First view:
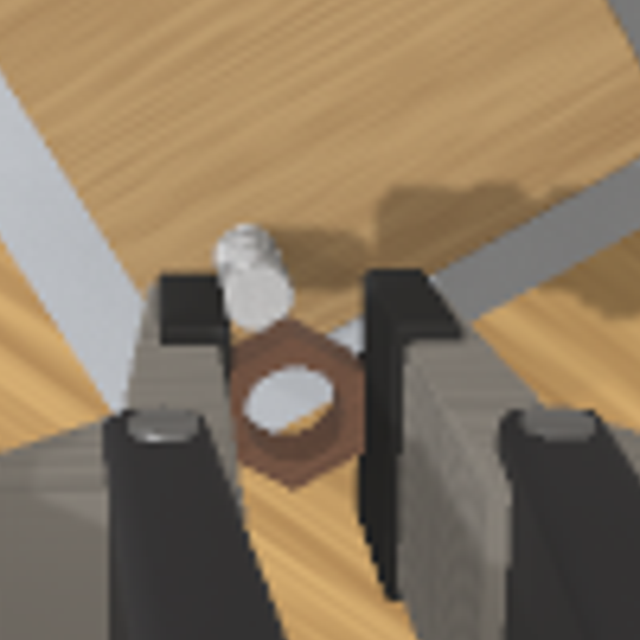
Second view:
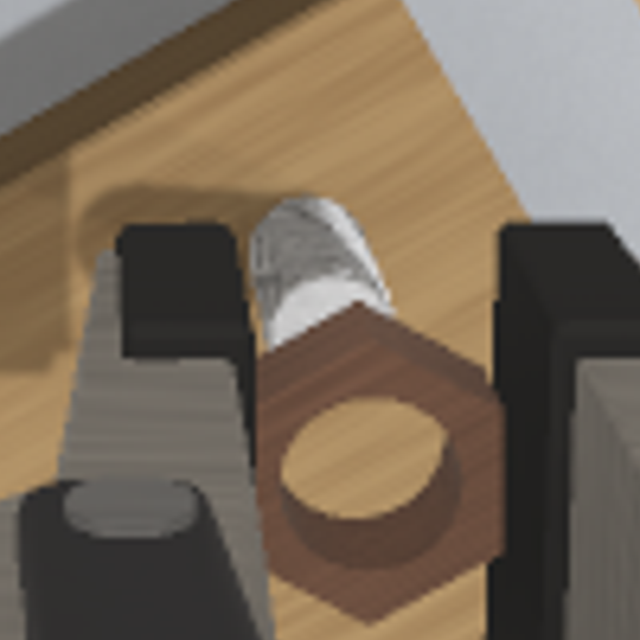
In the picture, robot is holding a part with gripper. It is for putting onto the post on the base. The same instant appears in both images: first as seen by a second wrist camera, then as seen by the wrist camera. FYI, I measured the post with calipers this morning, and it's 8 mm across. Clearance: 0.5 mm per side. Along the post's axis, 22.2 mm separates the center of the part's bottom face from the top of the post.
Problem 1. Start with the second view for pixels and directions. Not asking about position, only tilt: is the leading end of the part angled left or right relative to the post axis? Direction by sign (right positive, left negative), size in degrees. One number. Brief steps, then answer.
Leading end at [356, 436]
10 mm back along its center line: [378, 510]
If it were straight, that would be at [377, 510]
The difference has a component of 0.5 px right
At about 21.06 px/mm, that's 0.5 / 21.06 = 0.0 mm
Its tail end leans asin(0.0 / 10) = 0° that way
Answer: 0
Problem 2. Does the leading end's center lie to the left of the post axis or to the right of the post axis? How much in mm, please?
0.2 mm left
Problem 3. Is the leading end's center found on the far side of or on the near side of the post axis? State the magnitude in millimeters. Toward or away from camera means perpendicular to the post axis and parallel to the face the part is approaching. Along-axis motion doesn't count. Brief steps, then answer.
The second view: leading end at [356, 436], post at [331, 336]
The first view: leading end at [286, 388], post at [258, 298]
Let g be the gap along the axis, d the offset away from the second view's camera, and s the offset to the right in the second view
s ≈ -0.2 mm
In the second view it looks 5.2 mm out along the axis: 0.33 g + 0.94 d = 5.2
In the first view it looks 8.9 mm out along the axis: 0.3 g - 0.95 d - 0.01 s = 8.9
Solving: g = 22.3 mm, d = -2.3 mm
Answer: 2.3 mm to the near side
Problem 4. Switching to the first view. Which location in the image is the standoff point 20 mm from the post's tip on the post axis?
[276, 359]
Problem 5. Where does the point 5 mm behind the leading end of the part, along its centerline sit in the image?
[292, 408]
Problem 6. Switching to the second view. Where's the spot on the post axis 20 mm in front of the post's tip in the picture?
[366, 459]
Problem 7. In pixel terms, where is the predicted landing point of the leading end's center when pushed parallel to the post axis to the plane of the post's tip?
[319, 302]
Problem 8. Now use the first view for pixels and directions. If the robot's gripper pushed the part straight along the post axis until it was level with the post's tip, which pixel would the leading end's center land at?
[265, 316]
